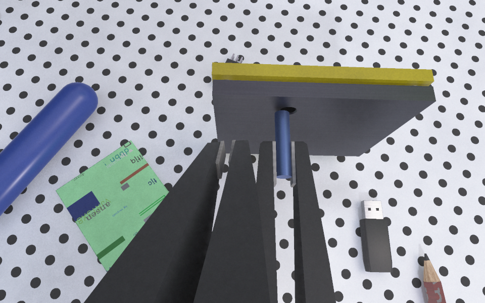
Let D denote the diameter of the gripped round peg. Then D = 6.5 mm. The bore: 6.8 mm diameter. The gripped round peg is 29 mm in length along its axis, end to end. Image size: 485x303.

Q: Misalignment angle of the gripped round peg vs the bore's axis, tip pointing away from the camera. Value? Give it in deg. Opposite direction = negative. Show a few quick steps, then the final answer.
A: If it were straight, the gripped round peg would be seen about 65° from end-on
It's seen about 65° from end-on
Its tail end leans 65 - 65 = 0°
Final answer: 0
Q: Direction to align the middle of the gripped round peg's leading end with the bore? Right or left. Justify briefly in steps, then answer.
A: Tip at (281, 113), bore at (288, 110)
Gap along the axis ≈ 1.2 mm
Pushed straight in, it lands at (281, 111)
Its miss has a component of 6.4 px left
Scale that way ≈ 2.28 px/mm
Offset = 6.4 / 2.28 = 2.8 mm
Final answer: Right
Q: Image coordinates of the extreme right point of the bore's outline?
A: (295, 110)
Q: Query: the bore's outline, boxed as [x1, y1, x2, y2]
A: [280, 107, 295, 114]
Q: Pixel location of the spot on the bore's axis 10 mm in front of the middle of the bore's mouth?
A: (288, 131)
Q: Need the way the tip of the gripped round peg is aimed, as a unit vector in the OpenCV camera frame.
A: [0.01, -0.95, 0.31]
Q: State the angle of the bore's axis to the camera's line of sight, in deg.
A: 65°
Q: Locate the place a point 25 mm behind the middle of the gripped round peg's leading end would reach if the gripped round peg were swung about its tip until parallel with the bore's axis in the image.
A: (283, 168)
